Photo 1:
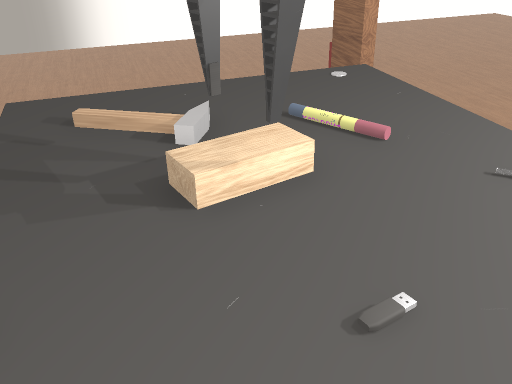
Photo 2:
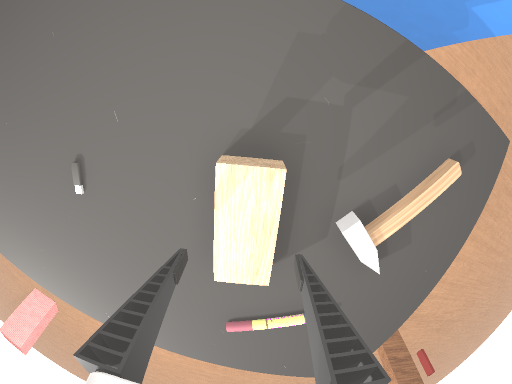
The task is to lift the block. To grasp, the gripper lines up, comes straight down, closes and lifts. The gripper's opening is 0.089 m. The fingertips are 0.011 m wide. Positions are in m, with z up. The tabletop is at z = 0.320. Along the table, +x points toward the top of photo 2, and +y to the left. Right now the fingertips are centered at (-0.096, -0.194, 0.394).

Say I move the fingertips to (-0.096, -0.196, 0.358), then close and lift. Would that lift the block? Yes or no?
No

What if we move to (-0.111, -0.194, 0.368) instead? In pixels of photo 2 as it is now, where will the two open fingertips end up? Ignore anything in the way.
(196, 250) and (289, 255)

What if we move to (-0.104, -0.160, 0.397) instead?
(152, 260) and (253, 269)

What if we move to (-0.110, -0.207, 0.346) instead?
(214, 239) and (299, 242)

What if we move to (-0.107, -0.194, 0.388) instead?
(191, 259) and (292, 264)
